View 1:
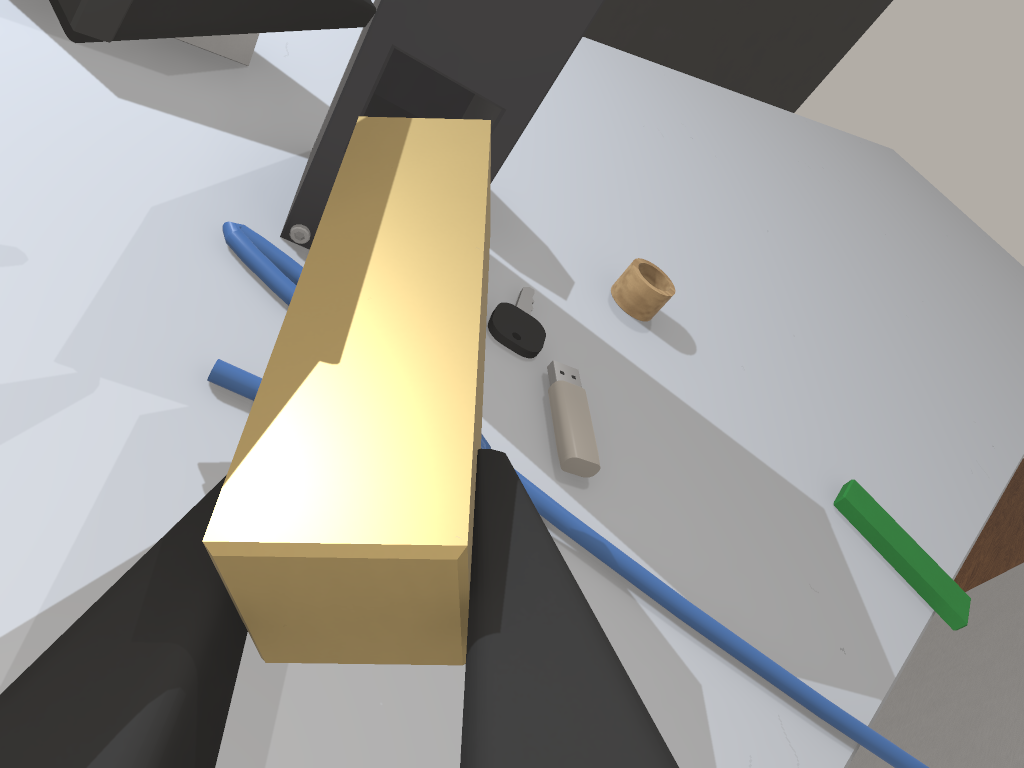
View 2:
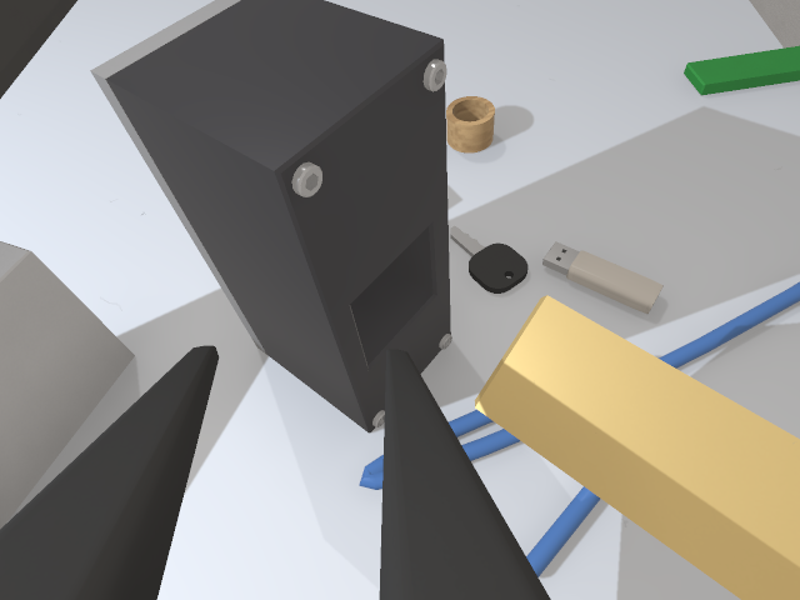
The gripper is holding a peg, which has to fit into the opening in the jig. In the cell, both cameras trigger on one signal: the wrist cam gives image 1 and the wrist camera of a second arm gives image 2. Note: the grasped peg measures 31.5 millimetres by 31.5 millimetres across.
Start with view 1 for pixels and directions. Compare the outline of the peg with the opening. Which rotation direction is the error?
Counterclockwise
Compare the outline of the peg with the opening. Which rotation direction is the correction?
Clockwise
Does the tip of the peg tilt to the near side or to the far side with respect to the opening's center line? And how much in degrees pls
0.4° to the near side
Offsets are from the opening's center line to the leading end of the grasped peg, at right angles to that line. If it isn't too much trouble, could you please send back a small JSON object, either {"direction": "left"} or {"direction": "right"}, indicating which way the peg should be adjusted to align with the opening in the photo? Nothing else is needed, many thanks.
{"direction": "left"}
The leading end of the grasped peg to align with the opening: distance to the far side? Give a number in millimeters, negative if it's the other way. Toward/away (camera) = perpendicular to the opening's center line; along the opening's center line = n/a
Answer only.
7.8
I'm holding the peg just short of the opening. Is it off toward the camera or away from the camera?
It's off toward the camera.
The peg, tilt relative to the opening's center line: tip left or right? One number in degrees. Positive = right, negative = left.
2.0
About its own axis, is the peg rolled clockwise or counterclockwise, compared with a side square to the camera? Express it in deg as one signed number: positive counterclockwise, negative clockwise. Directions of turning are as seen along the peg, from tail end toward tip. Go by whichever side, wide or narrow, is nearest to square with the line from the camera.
12.3
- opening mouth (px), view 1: (423, 131)
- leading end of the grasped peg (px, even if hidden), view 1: (429, 176)
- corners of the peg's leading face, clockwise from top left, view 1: (365, 119), (486, 122), (486, 227), (378, 224)
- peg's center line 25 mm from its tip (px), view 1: (419, 229)
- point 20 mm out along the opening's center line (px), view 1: (419, 162)
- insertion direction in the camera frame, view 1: [-0.03, -0.70, 0.71]
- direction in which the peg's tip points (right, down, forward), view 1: [0.00, -0.70, 0.71]
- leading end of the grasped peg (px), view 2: (518, 354)
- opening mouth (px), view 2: (399, 299)
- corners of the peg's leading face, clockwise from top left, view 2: (540, 297), (555, 316), (500, 401), (474, 400)
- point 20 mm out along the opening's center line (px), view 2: (452, 331)
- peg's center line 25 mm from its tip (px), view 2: (606, 410)
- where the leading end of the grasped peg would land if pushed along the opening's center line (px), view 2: (397, 282)
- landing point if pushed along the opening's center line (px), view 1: (436, 108)
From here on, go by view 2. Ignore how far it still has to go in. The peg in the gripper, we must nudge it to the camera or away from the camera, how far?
Away from the camera, 7.3 mm.
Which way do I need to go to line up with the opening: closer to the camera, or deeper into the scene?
Deeper into the scene.
